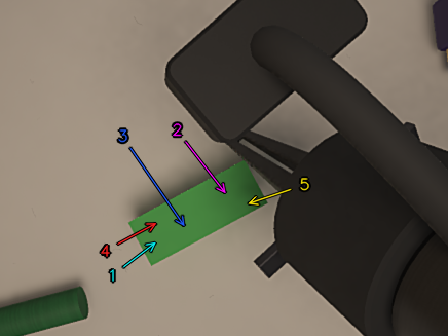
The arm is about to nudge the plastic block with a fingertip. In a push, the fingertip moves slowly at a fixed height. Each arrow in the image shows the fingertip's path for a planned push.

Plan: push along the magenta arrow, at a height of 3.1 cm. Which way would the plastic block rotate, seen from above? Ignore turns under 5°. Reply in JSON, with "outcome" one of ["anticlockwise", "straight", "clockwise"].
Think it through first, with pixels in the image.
The push goes from (185, 141) to (224, 192).
In the image, it goes mostly down.
The center of mass is at (197, 211).
The push's line passes right of the center of mass.
Pushing down, right of the center of mass, turns it clockwise.
Answer: {"outcome": "clockwise"}
